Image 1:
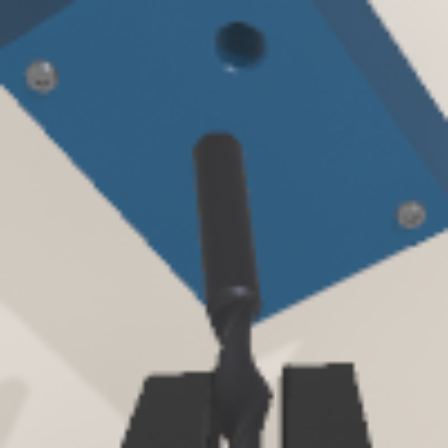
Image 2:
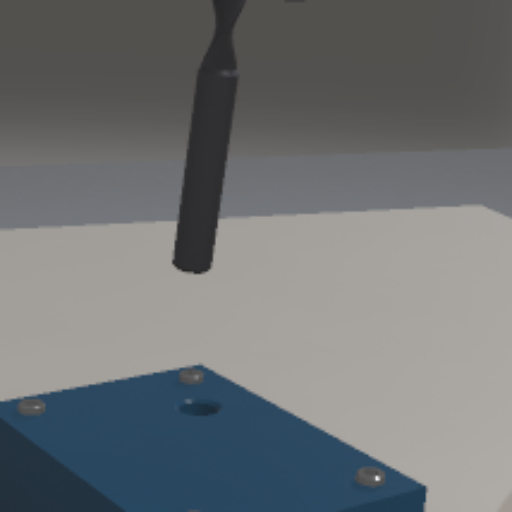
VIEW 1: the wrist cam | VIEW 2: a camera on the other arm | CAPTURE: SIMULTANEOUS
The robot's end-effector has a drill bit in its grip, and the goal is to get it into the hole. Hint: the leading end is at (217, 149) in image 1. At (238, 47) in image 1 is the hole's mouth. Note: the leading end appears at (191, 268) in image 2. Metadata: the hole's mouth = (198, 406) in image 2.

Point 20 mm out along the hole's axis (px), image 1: (234, 140)
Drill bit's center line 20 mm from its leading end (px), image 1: (228, 259)
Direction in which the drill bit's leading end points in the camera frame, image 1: [-0.10, -0.75, 0.65]
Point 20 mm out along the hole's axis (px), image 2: (203, 280)
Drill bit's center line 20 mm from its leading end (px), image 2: (210, 130)
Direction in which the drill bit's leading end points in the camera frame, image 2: [-0.13, 0.90, 0.42]
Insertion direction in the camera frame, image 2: [-0.03, 0.90, 0.43]
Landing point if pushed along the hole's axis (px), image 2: (186, 406)
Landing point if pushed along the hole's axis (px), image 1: (223, 48)
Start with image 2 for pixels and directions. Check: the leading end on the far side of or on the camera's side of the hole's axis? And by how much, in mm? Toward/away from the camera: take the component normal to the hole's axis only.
0 mm
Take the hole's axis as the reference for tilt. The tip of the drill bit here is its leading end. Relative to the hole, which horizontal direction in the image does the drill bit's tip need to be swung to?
Right
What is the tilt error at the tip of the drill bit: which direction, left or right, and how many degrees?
Left, 5°
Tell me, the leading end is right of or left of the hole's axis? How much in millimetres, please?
2 mm left
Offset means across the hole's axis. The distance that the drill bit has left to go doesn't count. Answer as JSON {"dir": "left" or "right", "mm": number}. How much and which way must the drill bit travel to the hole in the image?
{"dir": "right", "mm": 2}
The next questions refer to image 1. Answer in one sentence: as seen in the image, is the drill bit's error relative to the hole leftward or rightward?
Its error is leftward.
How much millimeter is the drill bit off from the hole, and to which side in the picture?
2 mm to the left
